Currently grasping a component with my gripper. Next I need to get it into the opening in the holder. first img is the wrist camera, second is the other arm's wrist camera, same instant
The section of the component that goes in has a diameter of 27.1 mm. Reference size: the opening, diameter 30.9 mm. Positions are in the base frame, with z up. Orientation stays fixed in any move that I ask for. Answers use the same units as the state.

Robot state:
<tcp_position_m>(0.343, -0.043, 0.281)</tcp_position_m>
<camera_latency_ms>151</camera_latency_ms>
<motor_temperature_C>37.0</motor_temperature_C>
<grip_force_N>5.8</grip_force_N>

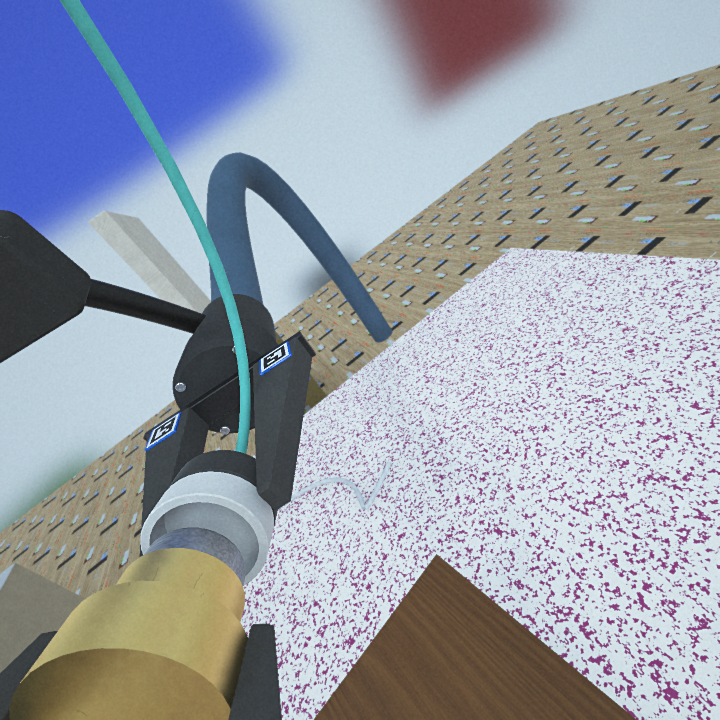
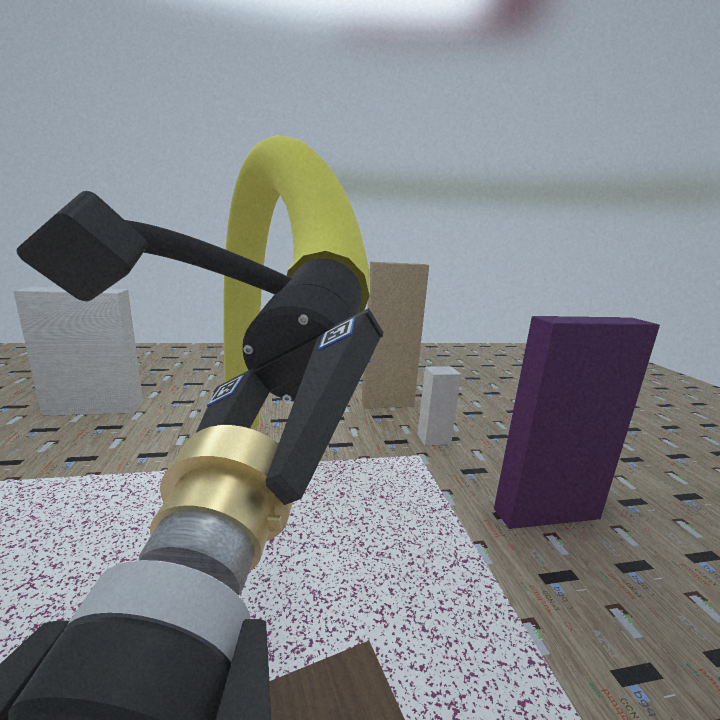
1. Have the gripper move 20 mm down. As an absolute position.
(0.343, -0.043, 0.261)
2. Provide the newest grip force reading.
5.8 N
